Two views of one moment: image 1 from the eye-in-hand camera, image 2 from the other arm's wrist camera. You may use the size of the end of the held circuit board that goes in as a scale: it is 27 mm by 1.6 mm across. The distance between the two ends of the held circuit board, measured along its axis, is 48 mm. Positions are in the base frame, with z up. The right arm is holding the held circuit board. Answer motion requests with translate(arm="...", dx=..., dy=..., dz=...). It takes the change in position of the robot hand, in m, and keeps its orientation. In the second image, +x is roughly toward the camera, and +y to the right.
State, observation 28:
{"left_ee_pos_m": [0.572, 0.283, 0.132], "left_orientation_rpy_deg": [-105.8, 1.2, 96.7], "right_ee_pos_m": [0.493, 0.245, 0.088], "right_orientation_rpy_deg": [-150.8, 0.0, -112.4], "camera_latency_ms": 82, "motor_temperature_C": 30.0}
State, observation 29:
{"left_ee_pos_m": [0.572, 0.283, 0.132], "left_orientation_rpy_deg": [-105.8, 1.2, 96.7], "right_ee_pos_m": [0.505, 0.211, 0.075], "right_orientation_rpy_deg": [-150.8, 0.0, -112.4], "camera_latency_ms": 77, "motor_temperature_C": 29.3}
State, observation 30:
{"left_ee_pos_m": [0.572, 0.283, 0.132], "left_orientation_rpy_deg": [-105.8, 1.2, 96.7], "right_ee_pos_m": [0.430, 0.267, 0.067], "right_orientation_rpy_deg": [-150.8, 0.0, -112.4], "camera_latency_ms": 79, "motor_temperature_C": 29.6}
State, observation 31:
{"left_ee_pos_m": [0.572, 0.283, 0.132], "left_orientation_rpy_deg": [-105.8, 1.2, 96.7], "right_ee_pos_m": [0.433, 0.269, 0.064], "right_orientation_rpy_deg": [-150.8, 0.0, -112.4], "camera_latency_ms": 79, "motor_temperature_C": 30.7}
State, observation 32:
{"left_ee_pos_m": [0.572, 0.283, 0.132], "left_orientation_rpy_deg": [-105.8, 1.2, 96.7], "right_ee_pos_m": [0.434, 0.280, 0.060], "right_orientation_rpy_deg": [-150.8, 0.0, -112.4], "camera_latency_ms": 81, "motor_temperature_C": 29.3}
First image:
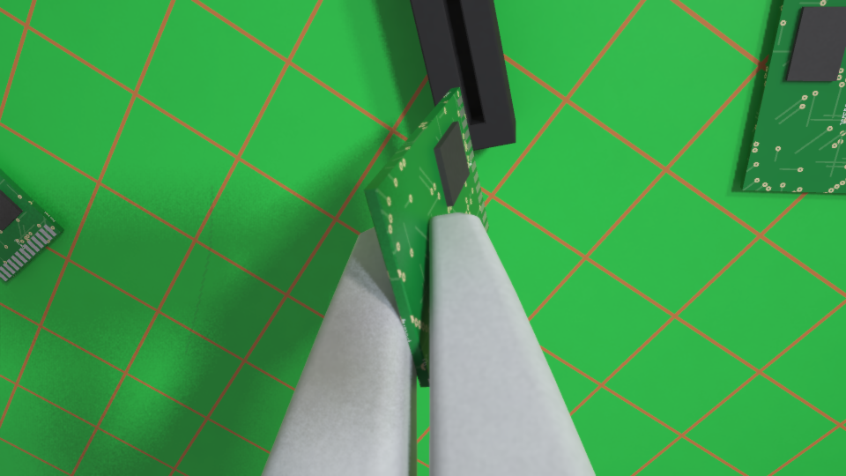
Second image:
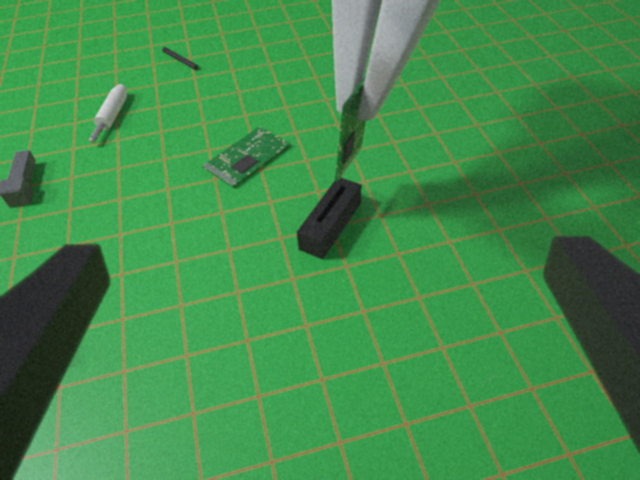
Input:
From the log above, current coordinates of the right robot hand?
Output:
[0.434, 0.280, 0.060]
